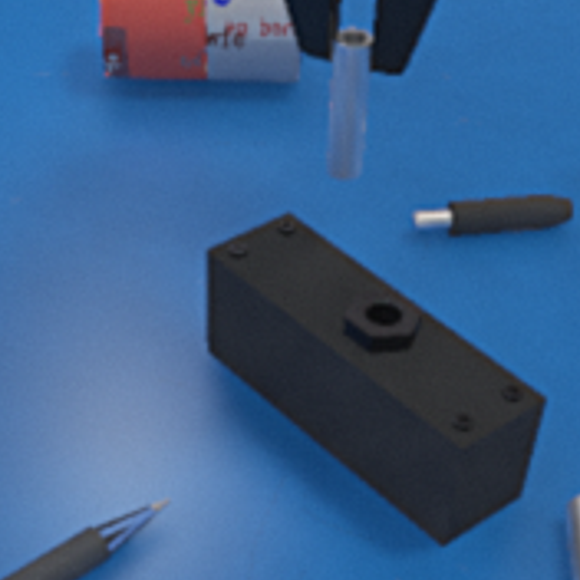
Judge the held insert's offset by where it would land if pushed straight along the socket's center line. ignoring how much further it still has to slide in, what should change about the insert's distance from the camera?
make it closer
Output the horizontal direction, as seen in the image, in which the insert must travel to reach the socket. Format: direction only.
right
